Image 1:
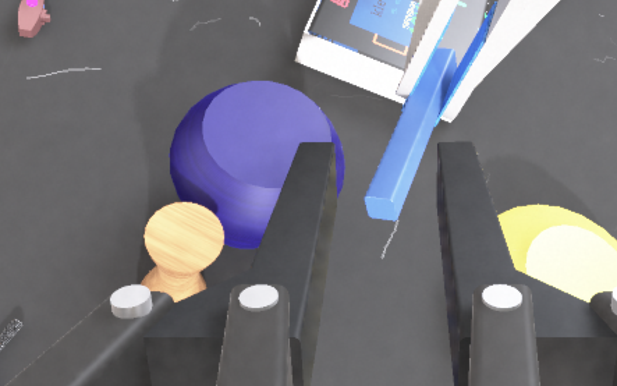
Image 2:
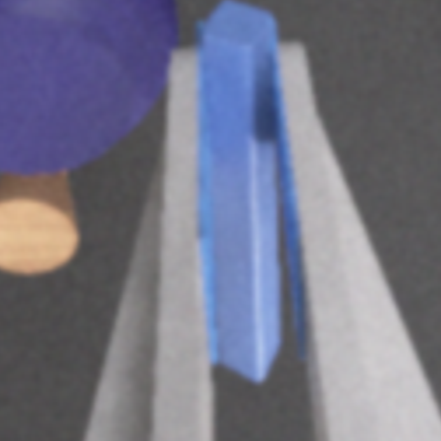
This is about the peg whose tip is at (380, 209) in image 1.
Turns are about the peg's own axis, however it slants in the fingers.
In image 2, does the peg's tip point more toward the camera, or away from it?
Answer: Away
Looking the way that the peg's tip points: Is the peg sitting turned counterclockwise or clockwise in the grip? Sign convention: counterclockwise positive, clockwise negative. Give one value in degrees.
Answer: -29
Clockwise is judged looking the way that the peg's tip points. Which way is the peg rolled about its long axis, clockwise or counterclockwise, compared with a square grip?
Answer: Clockwise
